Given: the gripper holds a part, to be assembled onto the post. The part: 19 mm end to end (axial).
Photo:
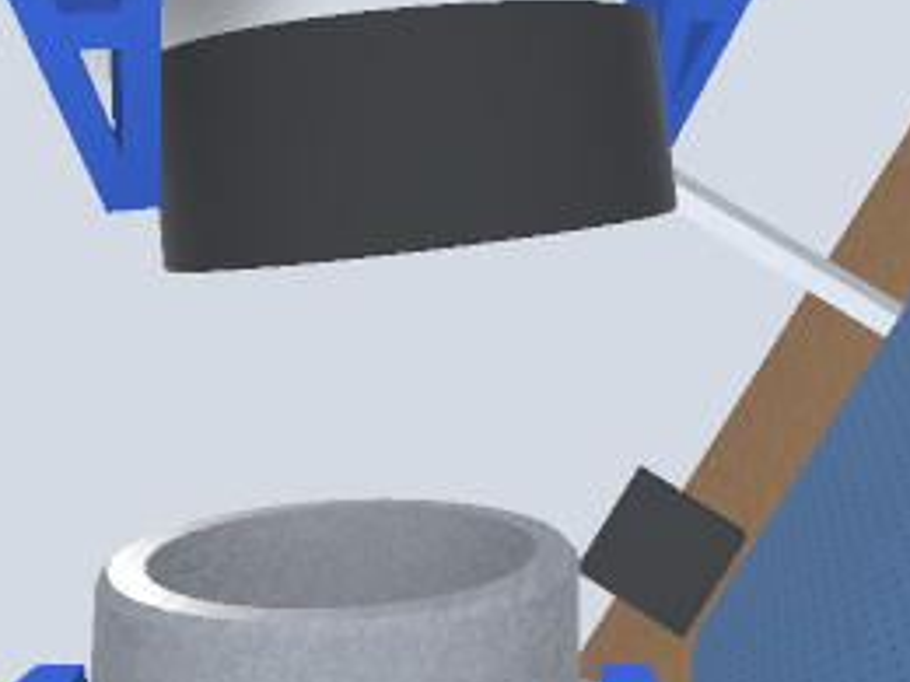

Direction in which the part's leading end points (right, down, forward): [0.11, 0.99, -0.07]
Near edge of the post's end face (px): (337, 620)
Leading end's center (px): (429, 237)

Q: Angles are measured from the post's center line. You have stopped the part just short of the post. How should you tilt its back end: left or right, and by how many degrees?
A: Right, 7°

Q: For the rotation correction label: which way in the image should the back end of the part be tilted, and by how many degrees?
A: Right, 7°

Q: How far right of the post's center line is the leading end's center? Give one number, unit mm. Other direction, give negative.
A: +6.9

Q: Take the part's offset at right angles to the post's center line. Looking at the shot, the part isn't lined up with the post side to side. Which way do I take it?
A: Left
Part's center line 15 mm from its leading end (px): (413, 83)
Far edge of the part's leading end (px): (422, 229)
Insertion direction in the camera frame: [0.00, 0.99, -0.13]
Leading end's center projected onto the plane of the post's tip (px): (423, 548)
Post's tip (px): (347, 548)
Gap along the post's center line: 28.8 mm

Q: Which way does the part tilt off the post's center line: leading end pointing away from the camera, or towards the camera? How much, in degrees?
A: Away, 2°

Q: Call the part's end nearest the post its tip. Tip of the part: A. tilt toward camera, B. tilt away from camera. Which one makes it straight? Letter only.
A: A
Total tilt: 8°
